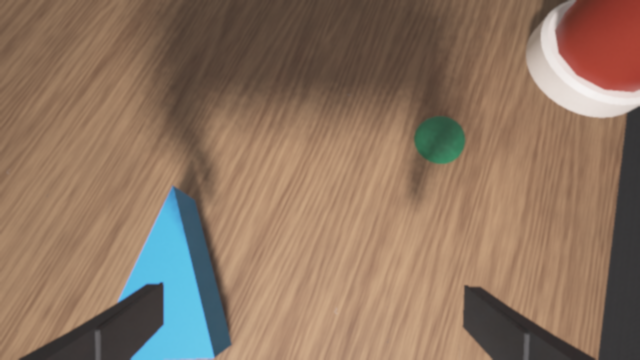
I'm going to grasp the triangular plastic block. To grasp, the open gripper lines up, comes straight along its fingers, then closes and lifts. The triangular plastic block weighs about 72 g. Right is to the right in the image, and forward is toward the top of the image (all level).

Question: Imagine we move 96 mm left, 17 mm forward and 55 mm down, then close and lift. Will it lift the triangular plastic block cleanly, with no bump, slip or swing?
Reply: Yes

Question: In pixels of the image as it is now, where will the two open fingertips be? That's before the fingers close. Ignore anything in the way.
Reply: [32, 262] and [234, 264]
